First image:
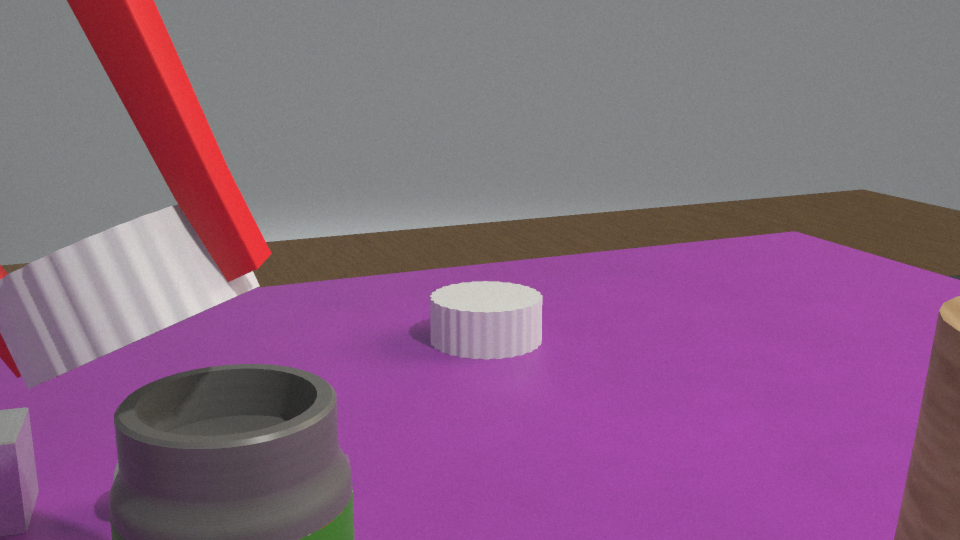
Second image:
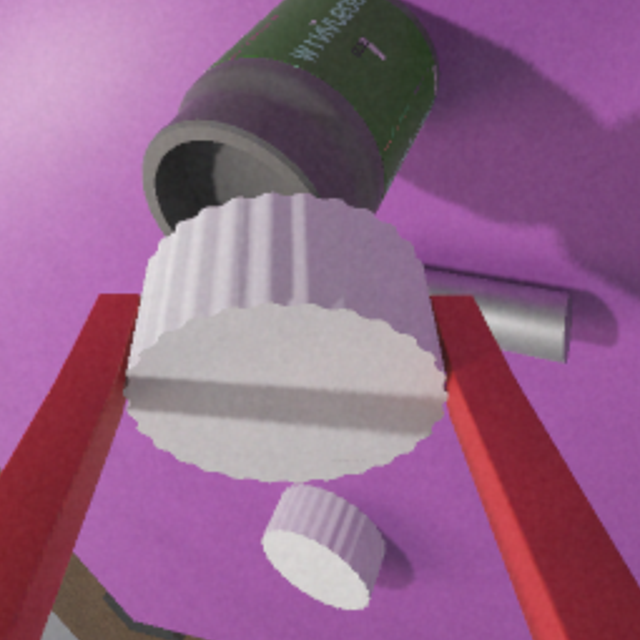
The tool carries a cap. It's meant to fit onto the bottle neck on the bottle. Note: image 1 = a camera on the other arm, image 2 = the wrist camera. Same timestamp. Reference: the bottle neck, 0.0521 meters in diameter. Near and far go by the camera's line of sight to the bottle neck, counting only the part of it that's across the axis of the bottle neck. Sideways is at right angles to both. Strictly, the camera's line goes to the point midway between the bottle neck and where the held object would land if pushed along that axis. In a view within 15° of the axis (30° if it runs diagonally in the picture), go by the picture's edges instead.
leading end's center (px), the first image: [148, 335]
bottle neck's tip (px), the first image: [227, 399]
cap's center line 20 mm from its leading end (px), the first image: [112, 260]
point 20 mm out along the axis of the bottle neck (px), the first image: [222, 320]
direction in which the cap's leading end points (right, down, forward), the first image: [0.41, 0.91, 0.07]
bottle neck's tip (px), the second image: [230, 216]
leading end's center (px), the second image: [285, 292]
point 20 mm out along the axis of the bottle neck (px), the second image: [185, 275]
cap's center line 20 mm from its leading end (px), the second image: [285, 382]
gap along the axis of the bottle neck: 14.1 mm
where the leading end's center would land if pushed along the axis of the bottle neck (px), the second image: [312, 247]
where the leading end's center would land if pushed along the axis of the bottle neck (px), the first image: [153, 390]

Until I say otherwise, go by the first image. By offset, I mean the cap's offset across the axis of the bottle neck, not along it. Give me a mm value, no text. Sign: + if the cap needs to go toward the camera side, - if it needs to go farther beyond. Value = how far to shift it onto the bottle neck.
11.7

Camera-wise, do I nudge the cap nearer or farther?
nearer

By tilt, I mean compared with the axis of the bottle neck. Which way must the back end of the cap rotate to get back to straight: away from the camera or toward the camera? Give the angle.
Toward the camera, 17°

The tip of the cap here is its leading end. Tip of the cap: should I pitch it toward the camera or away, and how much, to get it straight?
Away, 17°

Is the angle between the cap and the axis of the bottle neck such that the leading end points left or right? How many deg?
right, 20°

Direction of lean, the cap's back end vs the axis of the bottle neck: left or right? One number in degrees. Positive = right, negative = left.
-20
